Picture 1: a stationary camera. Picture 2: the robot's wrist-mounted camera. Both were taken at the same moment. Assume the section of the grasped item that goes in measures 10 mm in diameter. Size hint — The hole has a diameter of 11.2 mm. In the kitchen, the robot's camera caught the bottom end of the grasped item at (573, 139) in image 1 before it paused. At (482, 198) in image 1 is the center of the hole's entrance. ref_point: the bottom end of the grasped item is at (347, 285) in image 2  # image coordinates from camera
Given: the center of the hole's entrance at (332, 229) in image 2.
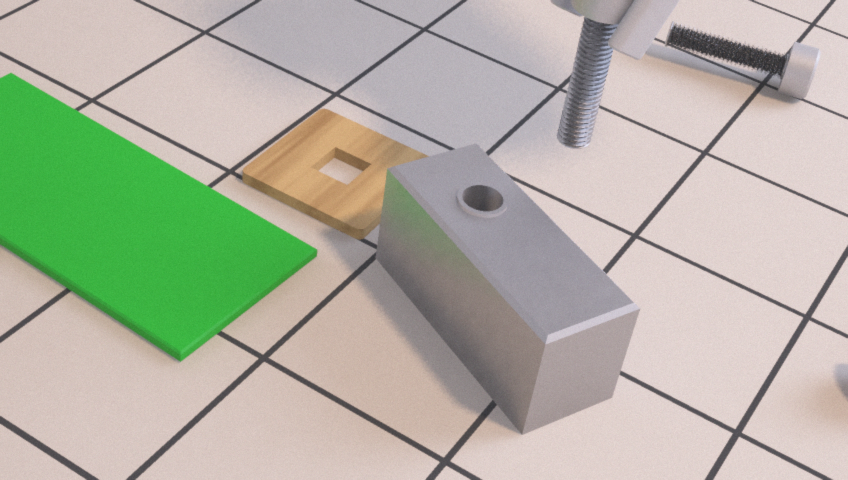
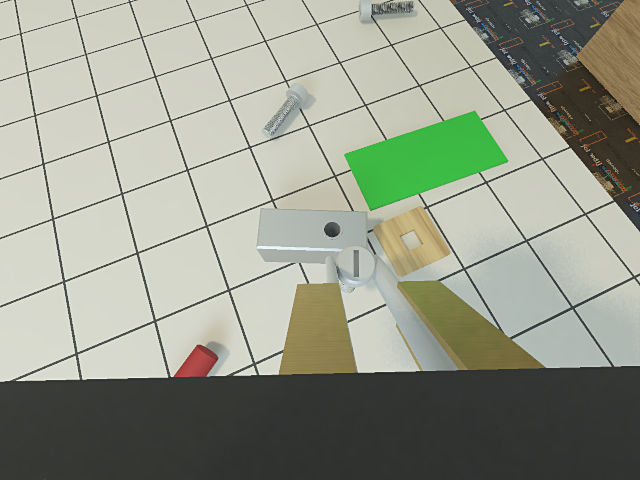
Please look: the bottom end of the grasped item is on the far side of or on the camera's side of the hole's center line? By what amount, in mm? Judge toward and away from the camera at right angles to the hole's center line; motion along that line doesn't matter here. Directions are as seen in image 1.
34 mm to the far side
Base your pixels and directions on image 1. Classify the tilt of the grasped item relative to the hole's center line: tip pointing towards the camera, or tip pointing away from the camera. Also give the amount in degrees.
0°
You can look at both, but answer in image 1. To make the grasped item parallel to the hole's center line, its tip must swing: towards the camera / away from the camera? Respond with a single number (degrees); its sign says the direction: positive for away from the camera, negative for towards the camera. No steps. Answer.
0
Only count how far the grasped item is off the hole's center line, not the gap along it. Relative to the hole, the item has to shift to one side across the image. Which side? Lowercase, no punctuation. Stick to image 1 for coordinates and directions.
left
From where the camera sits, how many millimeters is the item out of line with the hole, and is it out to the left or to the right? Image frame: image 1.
21 mm, to the right
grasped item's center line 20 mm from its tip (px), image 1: (587, 81)
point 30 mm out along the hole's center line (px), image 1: (500, 106)
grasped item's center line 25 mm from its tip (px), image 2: (350, 277)
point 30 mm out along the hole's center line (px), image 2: (333, 210)
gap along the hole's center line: 1 mm
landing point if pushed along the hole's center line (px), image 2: (347, 286)
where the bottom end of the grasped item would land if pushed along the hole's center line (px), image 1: (572, 143)
